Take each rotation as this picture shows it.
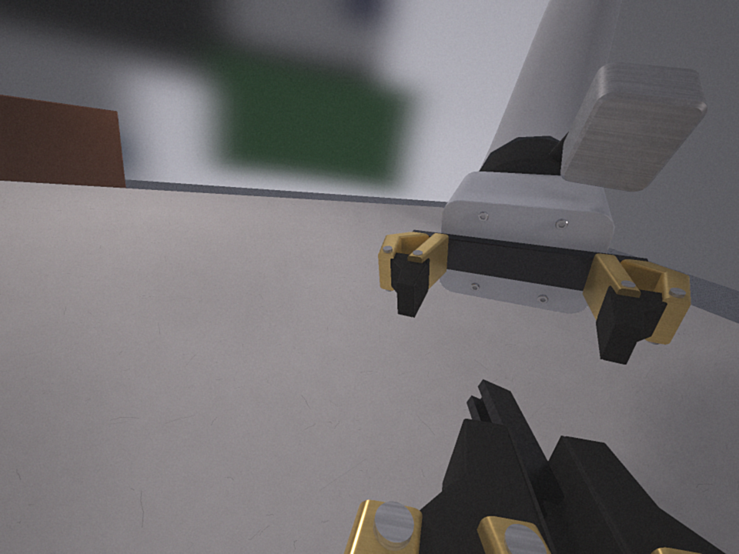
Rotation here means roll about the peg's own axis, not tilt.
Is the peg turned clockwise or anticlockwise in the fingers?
Clockwise
